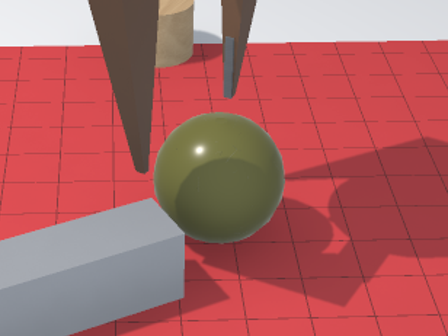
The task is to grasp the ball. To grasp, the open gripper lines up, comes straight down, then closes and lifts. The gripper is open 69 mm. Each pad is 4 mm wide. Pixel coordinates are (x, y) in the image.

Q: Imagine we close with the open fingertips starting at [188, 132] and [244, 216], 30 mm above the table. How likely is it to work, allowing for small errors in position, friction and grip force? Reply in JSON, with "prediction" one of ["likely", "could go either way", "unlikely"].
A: {"prediction": "likely"}
